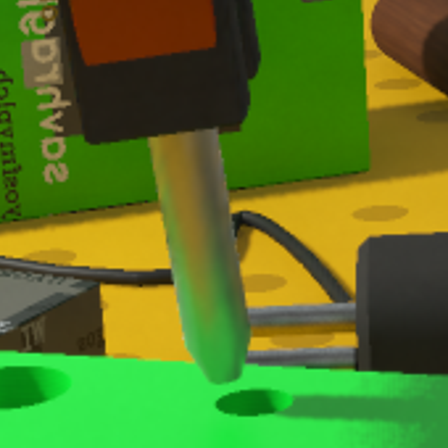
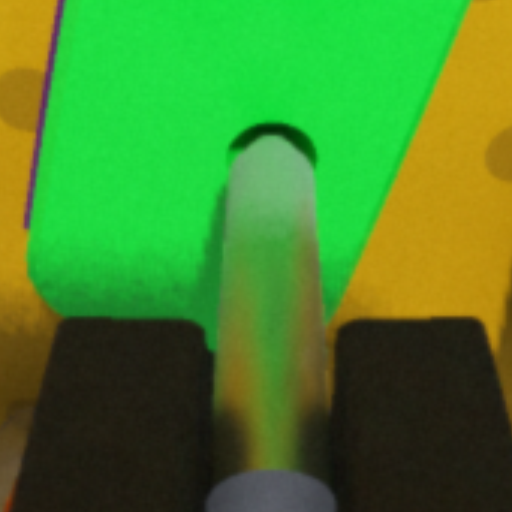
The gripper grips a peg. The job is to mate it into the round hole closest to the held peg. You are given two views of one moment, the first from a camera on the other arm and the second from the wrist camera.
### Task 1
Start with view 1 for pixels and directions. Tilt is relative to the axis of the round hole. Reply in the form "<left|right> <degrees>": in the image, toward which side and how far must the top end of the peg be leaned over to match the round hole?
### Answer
right 5
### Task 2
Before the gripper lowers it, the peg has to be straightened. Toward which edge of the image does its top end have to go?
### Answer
Right
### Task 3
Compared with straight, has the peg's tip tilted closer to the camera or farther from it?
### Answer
Farther from the camera.
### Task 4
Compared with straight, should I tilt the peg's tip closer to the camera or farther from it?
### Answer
Closer to the camera.
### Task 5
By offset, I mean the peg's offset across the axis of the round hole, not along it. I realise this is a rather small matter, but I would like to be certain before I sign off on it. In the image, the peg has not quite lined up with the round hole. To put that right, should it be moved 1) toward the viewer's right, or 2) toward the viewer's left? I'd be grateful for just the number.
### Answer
1
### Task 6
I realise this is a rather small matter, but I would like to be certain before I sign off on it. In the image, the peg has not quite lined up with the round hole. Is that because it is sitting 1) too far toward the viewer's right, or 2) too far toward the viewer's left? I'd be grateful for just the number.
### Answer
2
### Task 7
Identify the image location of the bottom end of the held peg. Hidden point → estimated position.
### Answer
(224, 377)
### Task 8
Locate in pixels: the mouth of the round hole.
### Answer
(254, 402)
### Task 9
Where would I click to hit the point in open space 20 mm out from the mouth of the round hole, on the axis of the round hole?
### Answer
(243, 241)
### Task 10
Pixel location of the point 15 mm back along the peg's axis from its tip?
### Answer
(204, 259)
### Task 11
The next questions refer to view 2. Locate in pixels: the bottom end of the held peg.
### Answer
(271, 153)
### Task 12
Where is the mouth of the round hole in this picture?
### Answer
(271, 159)
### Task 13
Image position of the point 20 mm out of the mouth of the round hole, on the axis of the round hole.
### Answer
(280, 299)
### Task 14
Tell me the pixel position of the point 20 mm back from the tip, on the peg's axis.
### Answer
(271, 284)
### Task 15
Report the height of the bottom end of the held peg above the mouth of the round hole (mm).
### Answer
3
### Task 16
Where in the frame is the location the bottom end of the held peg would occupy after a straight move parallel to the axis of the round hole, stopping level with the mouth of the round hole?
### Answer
(269, 133)
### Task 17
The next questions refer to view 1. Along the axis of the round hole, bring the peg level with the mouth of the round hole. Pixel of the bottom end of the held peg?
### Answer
(226, 403)
